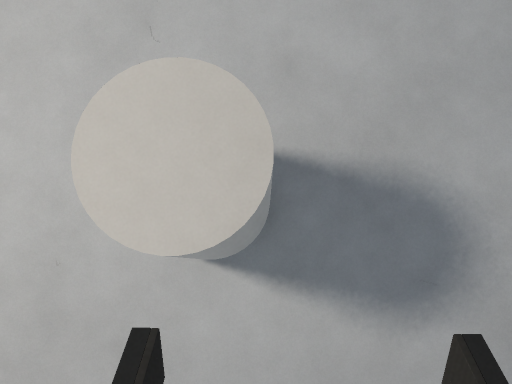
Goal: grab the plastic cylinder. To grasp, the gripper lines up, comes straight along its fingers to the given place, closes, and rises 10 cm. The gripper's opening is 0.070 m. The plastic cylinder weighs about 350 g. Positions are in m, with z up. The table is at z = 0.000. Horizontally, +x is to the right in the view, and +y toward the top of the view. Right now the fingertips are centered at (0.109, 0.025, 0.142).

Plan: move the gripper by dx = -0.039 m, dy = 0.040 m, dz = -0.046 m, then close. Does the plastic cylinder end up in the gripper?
Yes
